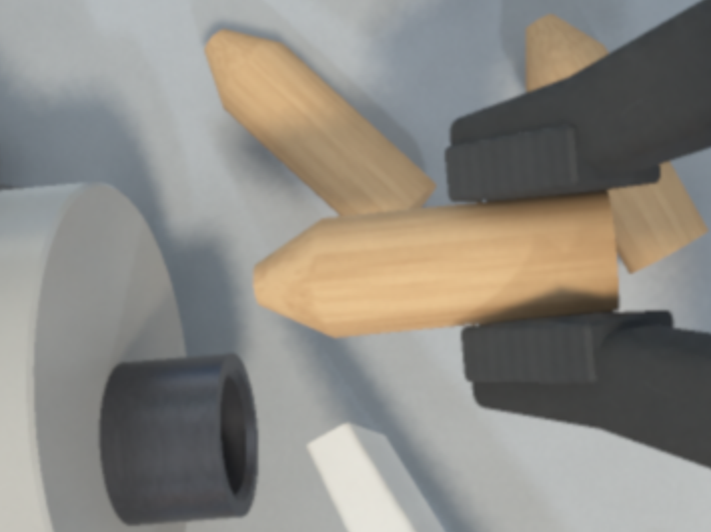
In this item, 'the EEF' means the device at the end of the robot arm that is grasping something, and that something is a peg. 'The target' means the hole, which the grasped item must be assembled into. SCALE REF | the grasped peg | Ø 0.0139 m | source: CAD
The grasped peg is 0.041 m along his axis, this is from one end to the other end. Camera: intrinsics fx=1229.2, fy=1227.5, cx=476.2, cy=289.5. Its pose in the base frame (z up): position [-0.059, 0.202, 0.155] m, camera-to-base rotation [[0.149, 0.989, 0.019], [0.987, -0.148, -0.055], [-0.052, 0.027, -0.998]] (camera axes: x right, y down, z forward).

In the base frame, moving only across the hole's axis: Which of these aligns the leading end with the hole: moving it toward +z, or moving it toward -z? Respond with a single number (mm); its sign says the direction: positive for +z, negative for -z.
-12.0
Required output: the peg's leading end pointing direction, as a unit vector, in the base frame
[-0.05, -1.00, -0.01]
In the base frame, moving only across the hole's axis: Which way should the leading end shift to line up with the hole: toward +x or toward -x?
+x
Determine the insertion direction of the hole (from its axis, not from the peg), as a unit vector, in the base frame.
[-0.06, -1.00, 0.00]
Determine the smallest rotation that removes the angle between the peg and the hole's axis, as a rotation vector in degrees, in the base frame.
[0, 0, 0]
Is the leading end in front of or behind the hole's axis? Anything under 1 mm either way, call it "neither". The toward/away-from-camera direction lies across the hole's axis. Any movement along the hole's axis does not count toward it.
in front
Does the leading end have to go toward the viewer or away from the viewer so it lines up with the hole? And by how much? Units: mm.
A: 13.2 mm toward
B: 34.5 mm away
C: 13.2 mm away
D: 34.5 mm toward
C
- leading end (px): (258, 284)
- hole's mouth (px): (238, 434)
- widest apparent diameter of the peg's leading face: 42 px
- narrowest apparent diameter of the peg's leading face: 10 px
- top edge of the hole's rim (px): (233, 374)
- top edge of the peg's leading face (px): (256, 263)
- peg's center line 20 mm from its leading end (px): (429, 268)
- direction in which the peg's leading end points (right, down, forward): [-0.99, 0.10, 0.06]
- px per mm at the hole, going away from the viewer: 2.1
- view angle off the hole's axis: 75 degrees
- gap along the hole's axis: 7.1 mm
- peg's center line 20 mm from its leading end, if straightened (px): (429, 269)
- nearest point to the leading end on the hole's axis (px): (294, 429)
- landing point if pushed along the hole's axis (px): (198, 290)
